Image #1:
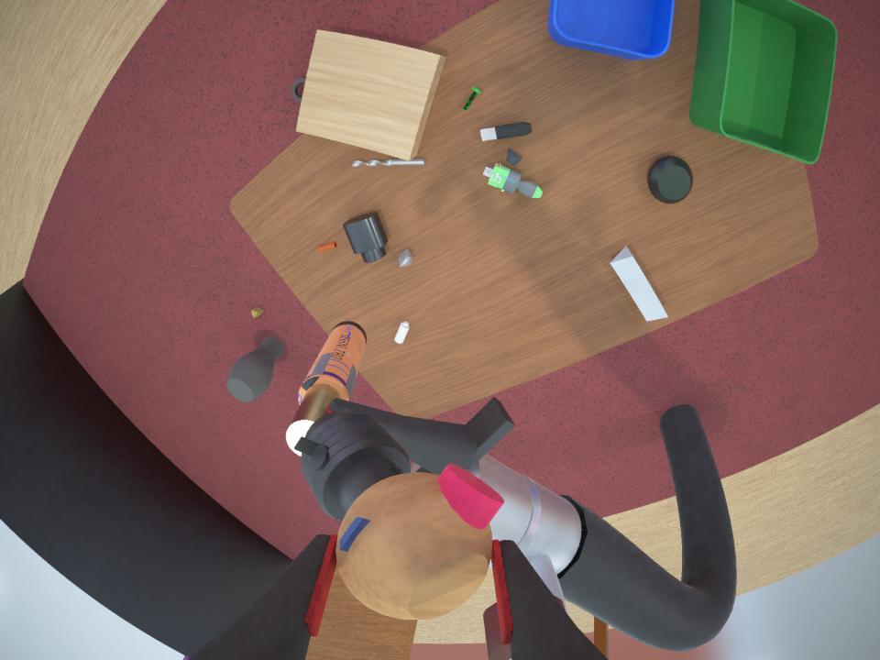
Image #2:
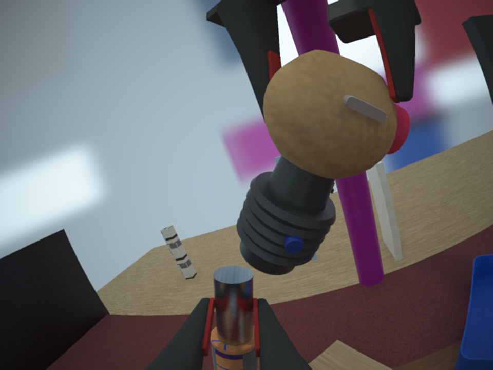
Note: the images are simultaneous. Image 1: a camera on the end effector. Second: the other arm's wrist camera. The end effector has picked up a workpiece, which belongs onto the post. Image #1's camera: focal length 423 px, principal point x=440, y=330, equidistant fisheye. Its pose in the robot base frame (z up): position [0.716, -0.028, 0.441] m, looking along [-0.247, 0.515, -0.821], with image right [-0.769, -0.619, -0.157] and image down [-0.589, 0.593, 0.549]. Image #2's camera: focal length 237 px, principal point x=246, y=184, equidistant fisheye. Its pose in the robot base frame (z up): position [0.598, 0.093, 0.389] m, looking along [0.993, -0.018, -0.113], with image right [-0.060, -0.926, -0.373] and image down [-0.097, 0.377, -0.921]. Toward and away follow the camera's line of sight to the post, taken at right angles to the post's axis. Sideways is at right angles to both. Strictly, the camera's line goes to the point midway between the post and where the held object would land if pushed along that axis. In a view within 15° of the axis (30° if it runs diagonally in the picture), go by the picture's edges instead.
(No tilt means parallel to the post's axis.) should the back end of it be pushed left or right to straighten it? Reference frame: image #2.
left

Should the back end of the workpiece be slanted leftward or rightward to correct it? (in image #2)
It should be slanted leftward.

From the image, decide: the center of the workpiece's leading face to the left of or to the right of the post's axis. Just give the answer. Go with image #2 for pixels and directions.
right

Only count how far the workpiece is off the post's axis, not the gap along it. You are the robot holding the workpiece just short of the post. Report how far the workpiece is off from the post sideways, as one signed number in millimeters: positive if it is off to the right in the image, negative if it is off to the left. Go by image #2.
+14.8 mm

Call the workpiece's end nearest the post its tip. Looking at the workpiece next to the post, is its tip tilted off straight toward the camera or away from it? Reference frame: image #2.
Its tip is tilted off away from the camera.

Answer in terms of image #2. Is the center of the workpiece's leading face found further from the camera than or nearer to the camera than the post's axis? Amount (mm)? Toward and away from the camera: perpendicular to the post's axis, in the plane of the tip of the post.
nearer, 5.1 mm

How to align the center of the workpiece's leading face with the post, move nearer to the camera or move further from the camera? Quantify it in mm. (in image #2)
further, 5.1 mm
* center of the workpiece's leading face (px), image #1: x=335, y=440
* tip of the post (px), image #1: x=307, y=439
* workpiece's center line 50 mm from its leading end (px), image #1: x=401, y=529
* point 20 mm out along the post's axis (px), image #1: x=296, y=468
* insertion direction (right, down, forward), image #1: [-0.08, -0.28, 0.96]
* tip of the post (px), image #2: x=233, y=274
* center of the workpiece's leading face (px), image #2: x=268, y=252
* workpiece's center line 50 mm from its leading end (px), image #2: x=321, y=135
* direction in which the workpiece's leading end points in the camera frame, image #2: [-0.29, 0.84, 0.45]
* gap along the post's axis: 12.3 mm
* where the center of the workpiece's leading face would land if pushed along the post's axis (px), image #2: x=267, y=279
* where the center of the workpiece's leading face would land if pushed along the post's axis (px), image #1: x=340, y=424
